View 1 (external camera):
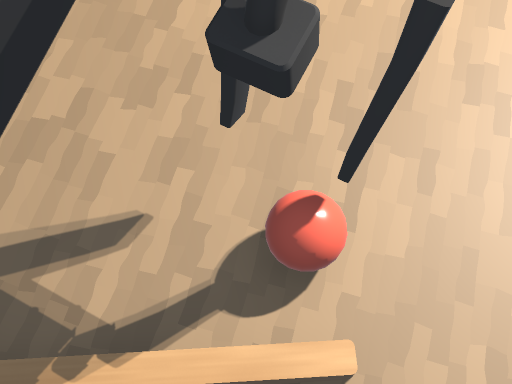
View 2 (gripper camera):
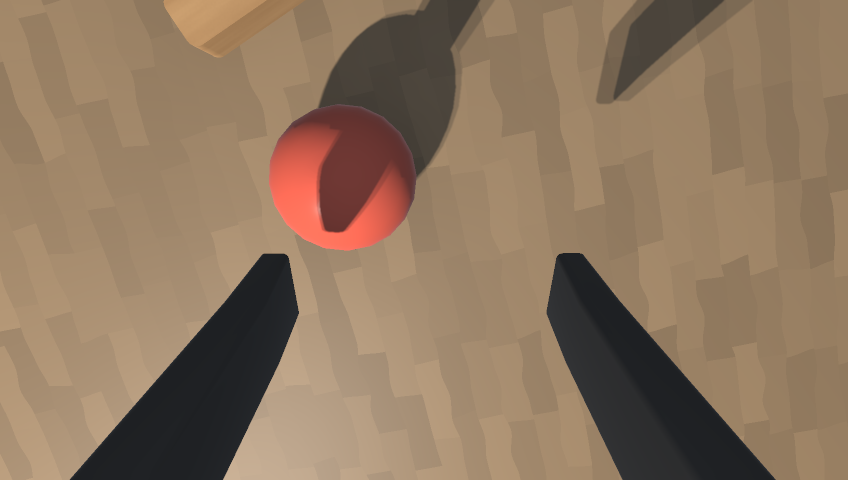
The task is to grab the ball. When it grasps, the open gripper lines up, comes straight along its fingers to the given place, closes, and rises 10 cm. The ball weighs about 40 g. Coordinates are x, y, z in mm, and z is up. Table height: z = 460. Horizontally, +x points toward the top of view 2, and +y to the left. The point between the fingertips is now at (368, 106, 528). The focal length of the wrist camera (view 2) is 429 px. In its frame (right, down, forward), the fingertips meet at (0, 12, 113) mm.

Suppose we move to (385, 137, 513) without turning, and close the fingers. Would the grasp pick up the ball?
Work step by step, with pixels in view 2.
Open fingertips: (202, 215) and (434, 214)
Their height above the table: 53 mm
Way in: clear.
Between the pads: nothing. They close 4 mm short of it.
Answer: No

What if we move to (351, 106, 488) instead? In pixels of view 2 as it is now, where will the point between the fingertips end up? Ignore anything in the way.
(422, 300)

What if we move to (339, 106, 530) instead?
(422, 390)

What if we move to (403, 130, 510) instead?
(340, 152)

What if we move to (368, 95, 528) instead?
(465, 286)
